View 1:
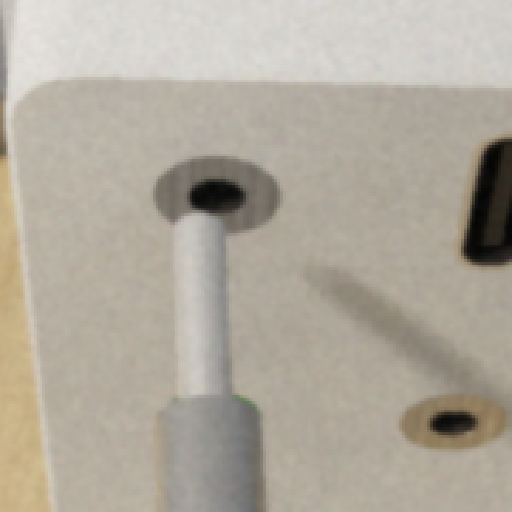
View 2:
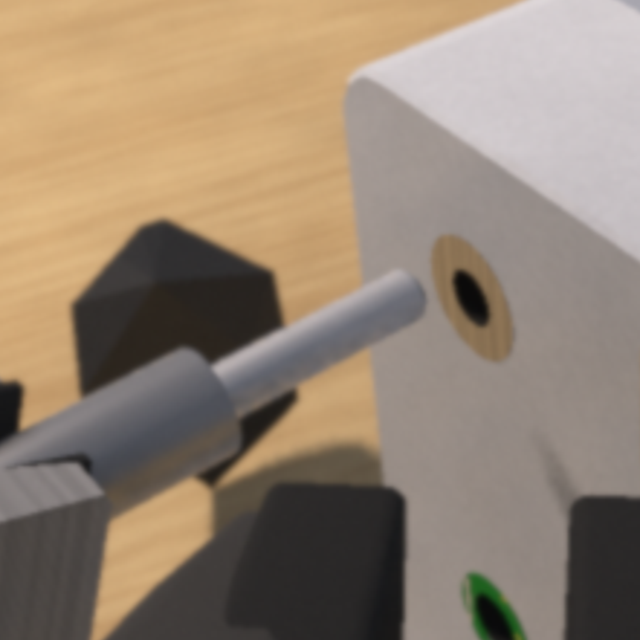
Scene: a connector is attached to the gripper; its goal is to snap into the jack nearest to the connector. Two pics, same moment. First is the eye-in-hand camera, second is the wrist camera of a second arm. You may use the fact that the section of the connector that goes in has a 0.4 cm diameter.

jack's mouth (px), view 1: (217, 196)
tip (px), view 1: (199, 223)
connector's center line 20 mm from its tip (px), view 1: (208, 447)
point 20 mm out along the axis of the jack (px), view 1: (211, 413)
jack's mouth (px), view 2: (471, 297)
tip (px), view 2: (414, 291)
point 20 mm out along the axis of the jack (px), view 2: (238, 412)
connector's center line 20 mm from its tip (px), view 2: (182, 414)
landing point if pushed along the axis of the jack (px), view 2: (459, 269)
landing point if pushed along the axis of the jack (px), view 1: (200, 181)

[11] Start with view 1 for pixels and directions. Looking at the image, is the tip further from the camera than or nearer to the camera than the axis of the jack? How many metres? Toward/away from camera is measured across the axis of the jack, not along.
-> nearer, 0.0018 m

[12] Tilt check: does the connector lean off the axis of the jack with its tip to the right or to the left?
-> left

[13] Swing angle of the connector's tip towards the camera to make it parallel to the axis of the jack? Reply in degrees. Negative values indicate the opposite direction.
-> 0
